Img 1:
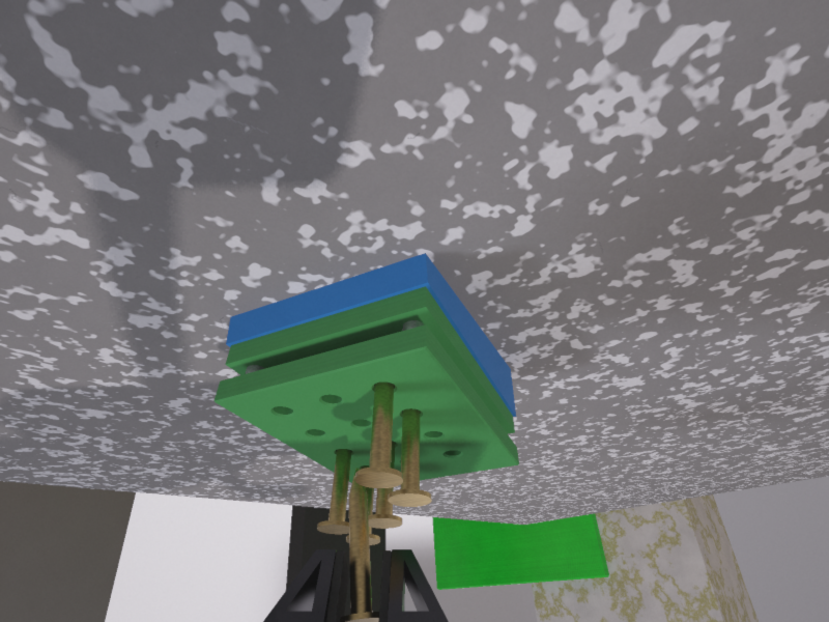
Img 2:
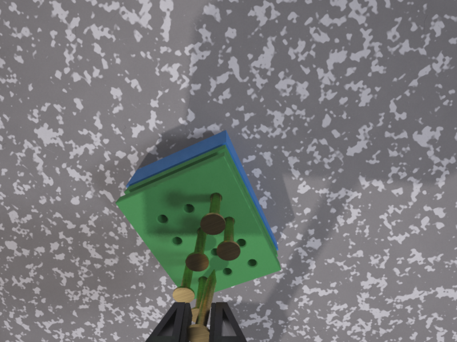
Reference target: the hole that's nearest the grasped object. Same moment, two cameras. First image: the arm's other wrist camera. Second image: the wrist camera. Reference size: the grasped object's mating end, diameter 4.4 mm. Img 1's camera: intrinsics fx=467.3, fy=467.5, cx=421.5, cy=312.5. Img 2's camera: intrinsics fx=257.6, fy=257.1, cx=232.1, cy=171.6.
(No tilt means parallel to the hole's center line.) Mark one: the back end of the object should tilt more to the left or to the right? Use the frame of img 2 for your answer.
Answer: right
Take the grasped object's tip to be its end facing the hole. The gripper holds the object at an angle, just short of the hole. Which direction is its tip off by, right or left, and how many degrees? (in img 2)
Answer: Right, 7 degrees
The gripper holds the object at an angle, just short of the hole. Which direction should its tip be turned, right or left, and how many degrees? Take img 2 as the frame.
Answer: Left, 7 degrees
